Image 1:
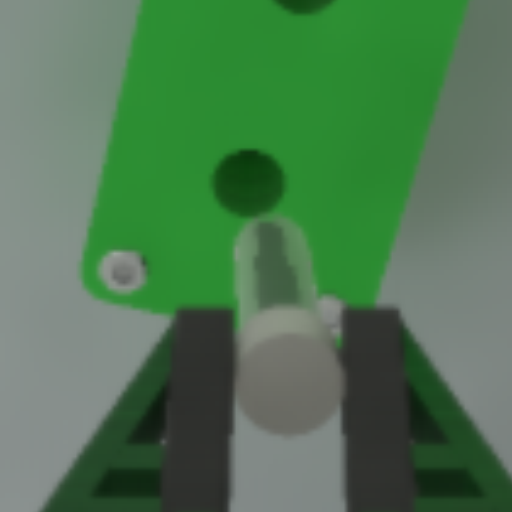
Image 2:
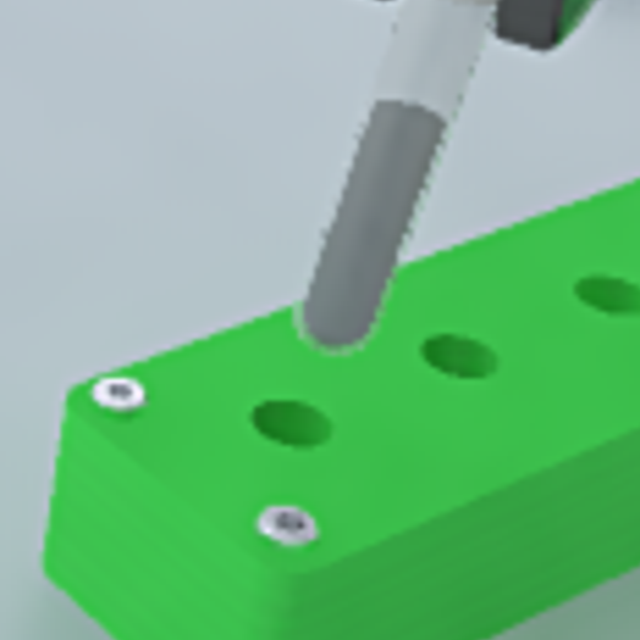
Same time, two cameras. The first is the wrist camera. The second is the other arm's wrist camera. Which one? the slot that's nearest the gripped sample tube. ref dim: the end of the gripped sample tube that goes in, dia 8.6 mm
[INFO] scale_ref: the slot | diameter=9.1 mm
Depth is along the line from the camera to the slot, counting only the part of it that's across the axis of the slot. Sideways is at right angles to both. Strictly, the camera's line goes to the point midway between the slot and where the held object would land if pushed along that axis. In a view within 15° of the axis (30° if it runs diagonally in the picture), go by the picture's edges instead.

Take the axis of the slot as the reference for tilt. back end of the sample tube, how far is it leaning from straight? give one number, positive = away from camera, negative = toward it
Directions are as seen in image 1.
-8°
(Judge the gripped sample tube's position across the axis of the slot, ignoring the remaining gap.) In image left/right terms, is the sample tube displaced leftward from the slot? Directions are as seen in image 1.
No
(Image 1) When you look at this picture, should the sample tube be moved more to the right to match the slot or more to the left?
left
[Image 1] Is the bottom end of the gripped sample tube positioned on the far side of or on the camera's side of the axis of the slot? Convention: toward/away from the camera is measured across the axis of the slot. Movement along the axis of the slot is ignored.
far side
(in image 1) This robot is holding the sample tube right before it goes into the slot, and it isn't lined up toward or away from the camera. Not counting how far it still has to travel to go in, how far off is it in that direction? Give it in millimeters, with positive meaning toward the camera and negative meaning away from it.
-2.2 mm
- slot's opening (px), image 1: (248, 183)
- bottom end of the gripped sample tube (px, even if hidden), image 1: (270, 241)
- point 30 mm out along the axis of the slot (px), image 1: (243, 284)
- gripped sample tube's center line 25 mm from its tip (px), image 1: (278, 303)
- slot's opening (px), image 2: (292, 423)
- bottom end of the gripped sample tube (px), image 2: (324, 349)
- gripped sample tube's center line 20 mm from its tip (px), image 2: (383, 186)
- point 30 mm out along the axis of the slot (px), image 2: (344, 196)
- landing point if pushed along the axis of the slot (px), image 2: (302, 442)
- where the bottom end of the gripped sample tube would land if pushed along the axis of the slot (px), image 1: (270, 200)
